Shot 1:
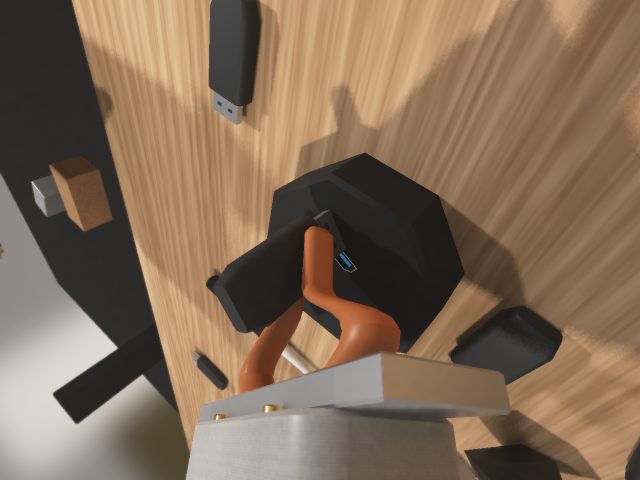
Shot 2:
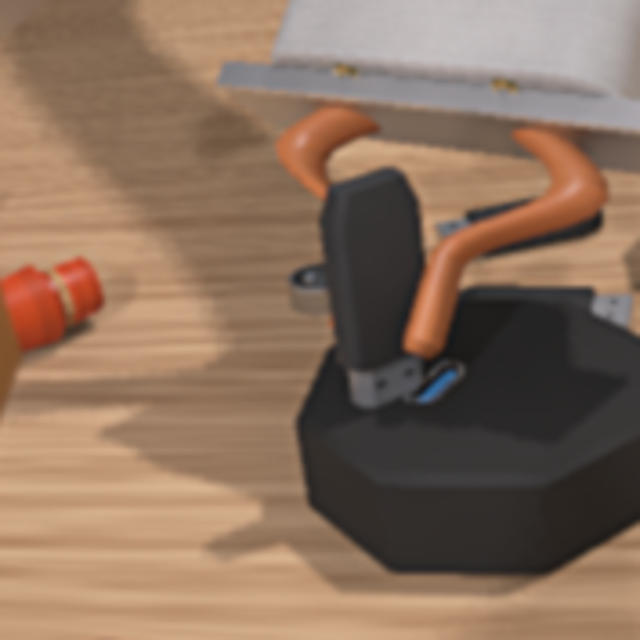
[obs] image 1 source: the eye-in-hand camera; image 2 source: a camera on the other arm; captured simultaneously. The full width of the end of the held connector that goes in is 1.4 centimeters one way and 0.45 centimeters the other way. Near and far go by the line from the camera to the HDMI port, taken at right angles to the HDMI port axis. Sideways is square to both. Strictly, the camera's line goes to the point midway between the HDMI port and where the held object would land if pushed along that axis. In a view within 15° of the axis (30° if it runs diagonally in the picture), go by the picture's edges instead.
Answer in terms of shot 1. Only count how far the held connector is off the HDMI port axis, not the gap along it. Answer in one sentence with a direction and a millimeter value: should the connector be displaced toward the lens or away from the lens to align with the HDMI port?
It should be displaced 5.9 mm away from the lens.
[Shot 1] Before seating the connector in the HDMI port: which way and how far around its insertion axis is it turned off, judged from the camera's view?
clockwise 24°
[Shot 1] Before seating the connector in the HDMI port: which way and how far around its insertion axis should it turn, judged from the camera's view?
counterclockwise 24°
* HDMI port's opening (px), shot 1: (338, 254)
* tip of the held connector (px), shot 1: (333, 230)
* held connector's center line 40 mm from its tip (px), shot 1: (240, 301)
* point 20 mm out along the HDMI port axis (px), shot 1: (300, 287)
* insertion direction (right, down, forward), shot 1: [0.60, -0.47, 0.65]
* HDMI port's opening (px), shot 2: (437, 382)
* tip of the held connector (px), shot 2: (391, 393)
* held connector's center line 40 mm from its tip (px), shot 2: (368, 197)
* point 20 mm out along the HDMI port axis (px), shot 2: (428, 288)
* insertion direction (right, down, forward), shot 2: [0.10, 0.91, 0.41]
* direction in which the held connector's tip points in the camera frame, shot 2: [0.10, 0.91, 0.41]
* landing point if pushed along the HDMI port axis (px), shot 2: (391, 394)
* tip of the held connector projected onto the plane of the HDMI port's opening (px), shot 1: (333, 229)
